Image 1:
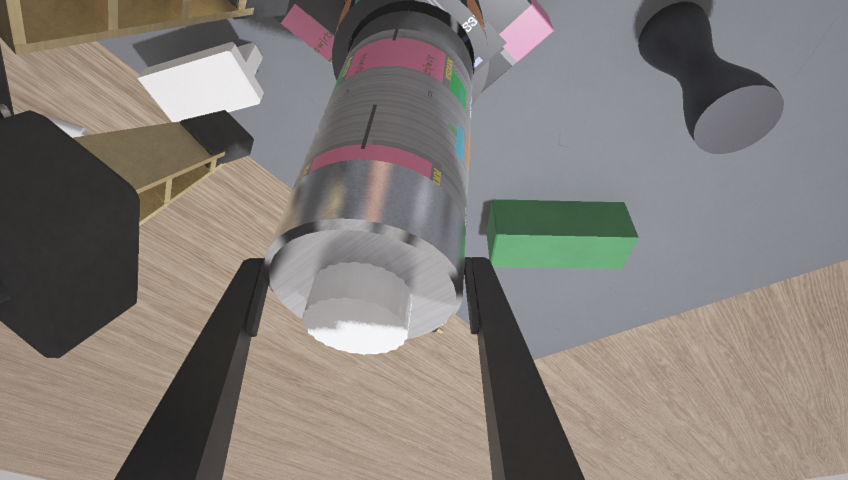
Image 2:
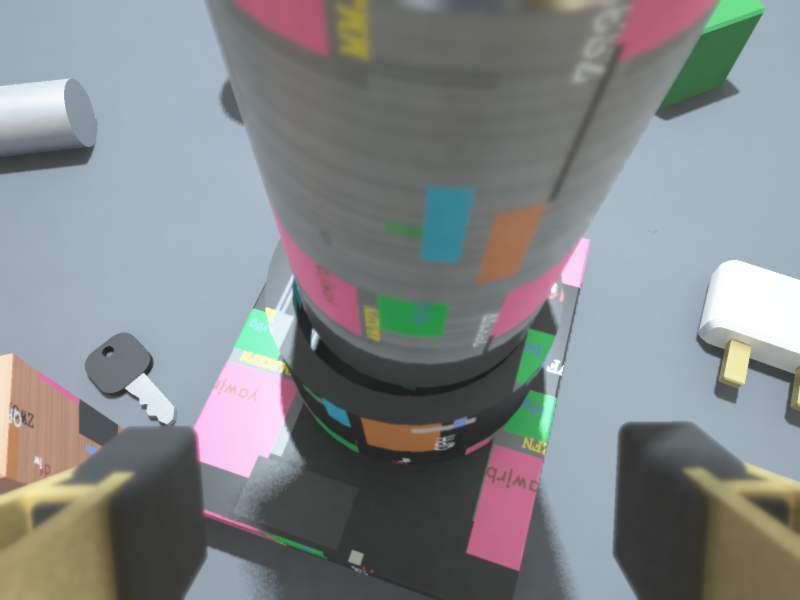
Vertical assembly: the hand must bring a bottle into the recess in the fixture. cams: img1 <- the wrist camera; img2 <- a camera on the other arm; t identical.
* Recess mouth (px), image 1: [410, 67]
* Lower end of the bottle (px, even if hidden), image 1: [410, 73]
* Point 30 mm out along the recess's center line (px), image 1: [408, 101]
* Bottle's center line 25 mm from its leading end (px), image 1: [404, 101]
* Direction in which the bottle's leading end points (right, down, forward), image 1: [0.09, -0.74, 0.66]
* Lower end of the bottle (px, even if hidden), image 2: [420, 273]
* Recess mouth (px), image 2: [413, 280]
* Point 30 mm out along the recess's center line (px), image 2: [413, 209]
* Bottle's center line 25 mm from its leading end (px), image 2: [425, 220]
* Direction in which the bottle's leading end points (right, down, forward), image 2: [-0.02, 0.41, 0.91]
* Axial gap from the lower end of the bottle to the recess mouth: 3 mm
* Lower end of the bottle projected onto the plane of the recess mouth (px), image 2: [420, 278]
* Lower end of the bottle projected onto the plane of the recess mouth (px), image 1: [410, 70]

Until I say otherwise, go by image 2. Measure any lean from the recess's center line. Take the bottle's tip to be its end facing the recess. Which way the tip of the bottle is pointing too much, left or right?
It points too much to the left.

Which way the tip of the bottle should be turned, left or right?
It should be turned to the right.

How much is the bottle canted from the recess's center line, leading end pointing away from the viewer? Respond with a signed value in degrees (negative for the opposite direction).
4

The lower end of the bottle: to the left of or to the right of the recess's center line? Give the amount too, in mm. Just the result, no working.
2 mm right

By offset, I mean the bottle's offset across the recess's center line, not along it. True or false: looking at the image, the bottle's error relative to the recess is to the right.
True

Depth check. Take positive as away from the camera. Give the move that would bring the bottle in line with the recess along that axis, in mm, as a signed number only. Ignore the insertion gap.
-1
